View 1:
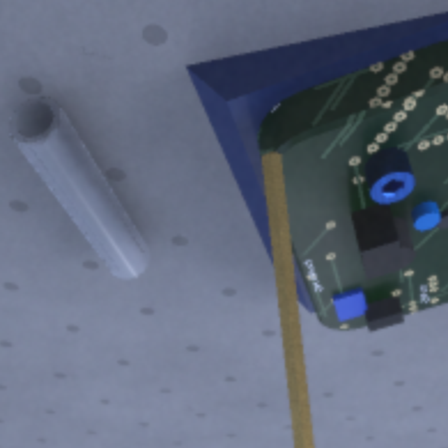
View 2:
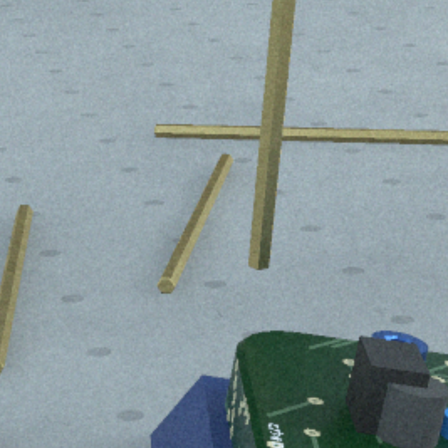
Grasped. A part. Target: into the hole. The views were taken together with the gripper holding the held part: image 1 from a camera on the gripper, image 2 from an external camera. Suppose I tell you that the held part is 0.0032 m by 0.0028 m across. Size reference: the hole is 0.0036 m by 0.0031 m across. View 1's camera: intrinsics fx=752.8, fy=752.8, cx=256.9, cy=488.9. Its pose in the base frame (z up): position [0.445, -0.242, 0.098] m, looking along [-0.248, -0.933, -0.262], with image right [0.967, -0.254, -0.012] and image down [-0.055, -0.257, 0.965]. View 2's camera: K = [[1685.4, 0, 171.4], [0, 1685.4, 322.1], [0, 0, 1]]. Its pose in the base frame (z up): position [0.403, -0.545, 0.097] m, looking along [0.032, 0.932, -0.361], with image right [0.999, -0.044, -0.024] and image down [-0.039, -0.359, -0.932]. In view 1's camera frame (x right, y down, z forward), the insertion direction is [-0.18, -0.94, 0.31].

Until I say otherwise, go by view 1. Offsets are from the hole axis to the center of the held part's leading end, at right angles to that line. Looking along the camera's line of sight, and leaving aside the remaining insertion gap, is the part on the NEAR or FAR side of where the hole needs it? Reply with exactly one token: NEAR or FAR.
NEAR
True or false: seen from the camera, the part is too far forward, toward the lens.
True
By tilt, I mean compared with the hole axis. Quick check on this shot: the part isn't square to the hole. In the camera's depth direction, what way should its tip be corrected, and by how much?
Away from the camera, 12°
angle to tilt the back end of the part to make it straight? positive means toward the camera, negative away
+12°
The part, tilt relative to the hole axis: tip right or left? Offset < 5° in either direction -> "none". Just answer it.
right
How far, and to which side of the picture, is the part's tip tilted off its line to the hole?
7° to the right
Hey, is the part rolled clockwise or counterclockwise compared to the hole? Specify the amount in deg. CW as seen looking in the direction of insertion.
Unclear from this view: probably between 35° clockwise and 2° counterclockwise. I'd look again from closer, or from another side.
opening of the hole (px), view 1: (392, 188)
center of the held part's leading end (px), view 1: (271, 156)
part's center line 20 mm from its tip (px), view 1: (286, 290)
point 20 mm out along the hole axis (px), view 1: (422, 292)
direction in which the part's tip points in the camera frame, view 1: [-0.11, -0.99, 0.08]
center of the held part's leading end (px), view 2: (258, 265)
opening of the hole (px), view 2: (400, 341)
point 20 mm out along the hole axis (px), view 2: (435, 190)
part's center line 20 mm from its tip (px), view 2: (271, 130)
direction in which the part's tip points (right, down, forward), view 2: [-0.05, 0.84, 0.55]
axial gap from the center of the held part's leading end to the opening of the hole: 1.5 mm
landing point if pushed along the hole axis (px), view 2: (256, 275)
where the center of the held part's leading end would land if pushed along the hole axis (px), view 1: (269, 148)
